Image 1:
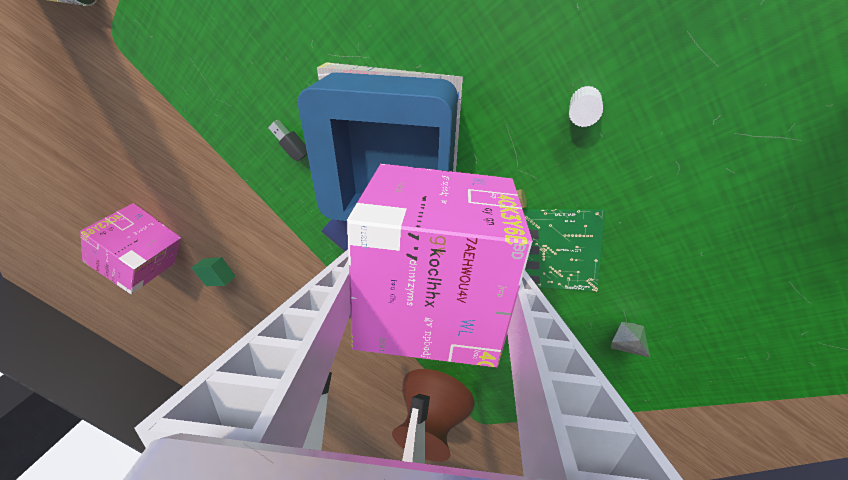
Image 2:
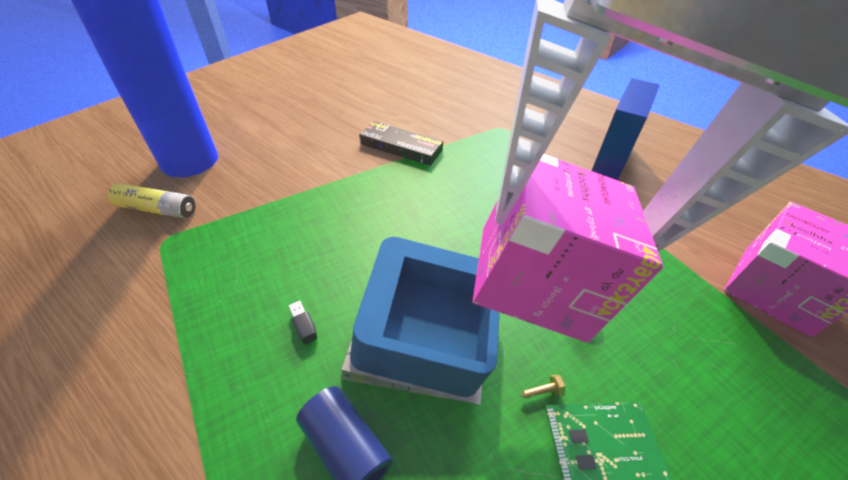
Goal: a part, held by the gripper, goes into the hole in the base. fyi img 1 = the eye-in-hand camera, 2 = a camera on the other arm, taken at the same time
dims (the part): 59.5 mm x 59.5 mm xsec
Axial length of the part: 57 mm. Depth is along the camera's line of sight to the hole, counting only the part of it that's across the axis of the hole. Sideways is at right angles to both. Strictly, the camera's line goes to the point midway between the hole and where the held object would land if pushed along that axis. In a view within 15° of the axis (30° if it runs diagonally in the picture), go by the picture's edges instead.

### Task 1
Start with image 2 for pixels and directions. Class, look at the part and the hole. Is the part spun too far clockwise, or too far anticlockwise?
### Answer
clockwise
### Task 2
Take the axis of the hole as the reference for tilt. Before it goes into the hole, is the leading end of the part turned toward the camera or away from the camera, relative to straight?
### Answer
toward
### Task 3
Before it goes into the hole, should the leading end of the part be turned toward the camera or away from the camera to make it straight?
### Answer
away
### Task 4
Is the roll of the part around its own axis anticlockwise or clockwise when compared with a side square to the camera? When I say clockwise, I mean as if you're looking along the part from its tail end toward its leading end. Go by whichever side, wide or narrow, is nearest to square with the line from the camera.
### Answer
anticlockwise
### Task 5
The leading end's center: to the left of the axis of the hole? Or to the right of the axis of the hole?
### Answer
right
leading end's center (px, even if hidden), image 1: (439, 228)
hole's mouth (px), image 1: (386, 174)
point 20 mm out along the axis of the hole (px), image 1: (378, 190)
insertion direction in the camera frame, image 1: [0.15, -0.61, 0.78]
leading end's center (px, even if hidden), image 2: (529, 280)
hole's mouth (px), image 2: (442, 305)
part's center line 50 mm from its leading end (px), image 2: (577, 211)
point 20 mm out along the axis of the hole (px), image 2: (449, 287)
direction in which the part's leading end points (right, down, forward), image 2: [-0.27, 0.70, 0.66]
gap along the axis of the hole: 47.1 mm
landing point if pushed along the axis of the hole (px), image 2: (501, 323)
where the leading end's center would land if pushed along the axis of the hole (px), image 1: (449, 183)
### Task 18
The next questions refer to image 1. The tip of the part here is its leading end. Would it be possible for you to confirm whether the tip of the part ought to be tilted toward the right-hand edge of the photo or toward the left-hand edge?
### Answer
It ought to be tilted toward the right-hand edge.
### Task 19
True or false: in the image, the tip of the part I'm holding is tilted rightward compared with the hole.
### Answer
False
